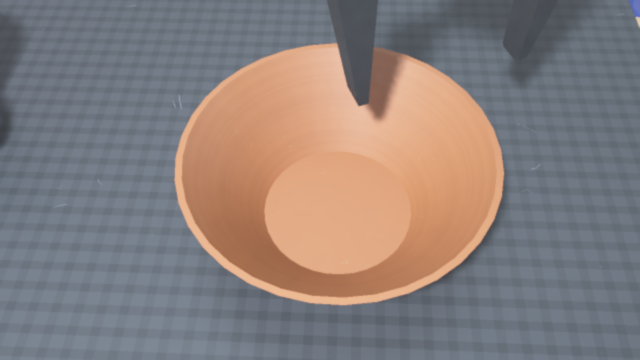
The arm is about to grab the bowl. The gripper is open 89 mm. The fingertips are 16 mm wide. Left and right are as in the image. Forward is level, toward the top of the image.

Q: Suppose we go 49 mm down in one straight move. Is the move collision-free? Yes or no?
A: Yes
